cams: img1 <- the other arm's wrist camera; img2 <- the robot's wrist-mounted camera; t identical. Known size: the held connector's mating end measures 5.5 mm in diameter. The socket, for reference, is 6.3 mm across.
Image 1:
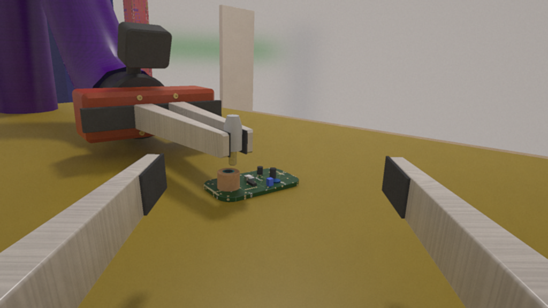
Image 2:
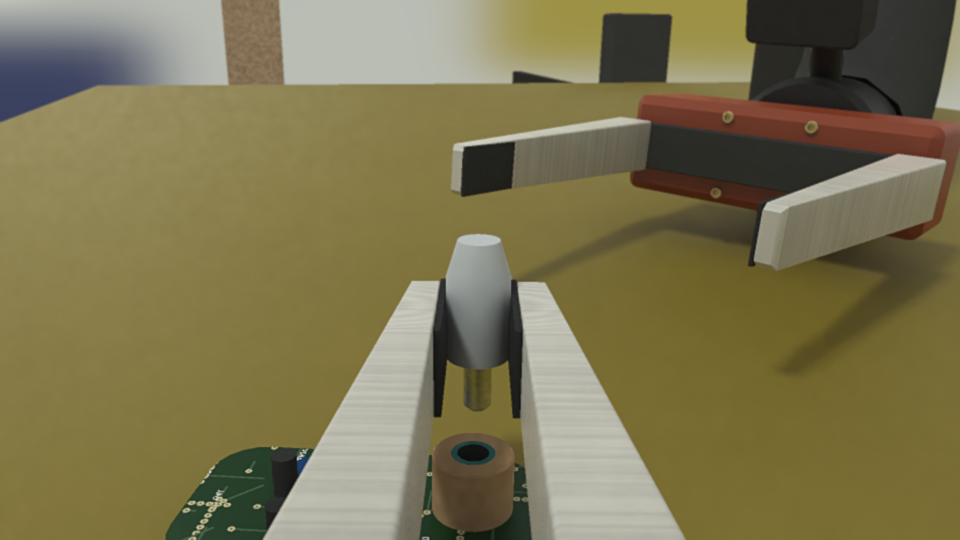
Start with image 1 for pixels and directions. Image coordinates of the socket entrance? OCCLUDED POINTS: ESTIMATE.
[228, 171]
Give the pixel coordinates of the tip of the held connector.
[232, 164]
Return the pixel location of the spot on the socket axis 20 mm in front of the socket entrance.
[228, 143]
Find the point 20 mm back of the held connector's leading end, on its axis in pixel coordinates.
[232, 136]
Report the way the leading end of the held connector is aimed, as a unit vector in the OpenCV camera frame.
[-0.04, 0.96, 0.28]
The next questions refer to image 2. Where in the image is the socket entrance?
[473, 452]
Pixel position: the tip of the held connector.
[477, 406]
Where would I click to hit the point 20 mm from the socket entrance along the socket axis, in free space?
[474, 357]
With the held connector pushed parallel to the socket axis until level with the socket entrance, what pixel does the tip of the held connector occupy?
[476, 436]
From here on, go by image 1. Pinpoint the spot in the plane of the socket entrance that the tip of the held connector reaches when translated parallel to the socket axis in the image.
[232, 173]
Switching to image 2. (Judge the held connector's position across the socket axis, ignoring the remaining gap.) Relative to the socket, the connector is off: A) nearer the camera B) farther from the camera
B
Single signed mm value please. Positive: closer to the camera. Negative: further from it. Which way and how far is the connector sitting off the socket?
-6.2
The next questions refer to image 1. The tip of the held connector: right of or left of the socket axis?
Right
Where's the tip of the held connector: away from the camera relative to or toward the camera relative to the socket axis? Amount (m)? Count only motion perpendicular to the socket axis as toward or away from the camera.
0.0055 m toward
